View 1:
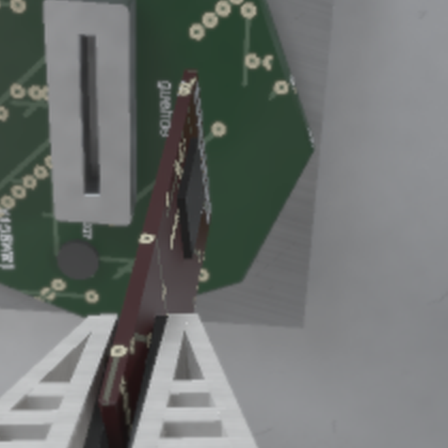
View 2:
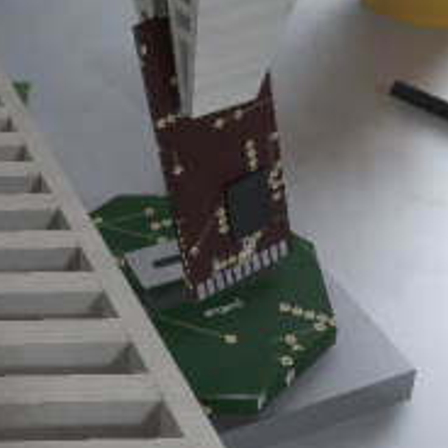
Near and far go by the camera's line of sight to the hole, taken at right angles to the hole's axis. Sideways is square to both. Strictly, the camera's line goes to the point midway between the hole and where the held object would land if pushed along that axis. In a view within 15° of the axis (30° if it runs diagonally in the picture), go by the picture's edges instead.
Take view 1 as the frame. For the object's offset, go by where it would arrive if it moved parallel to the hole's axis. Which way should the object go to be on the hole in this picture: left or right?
left
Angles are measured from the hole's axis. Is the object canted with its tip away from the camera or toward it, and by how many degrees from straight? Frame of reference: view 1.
Tip toward the camera, 10°
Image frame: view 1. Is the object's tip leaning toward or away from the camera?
It's leaning toward the camera.
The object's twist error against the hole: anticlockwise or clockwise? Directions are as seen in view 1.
The twist error is anticlockwise.
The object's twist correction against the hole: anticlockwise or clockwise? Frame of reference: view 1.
The twist correction is clockwise.
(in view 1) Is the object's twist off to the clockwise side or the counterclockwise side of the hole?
counterclockwise
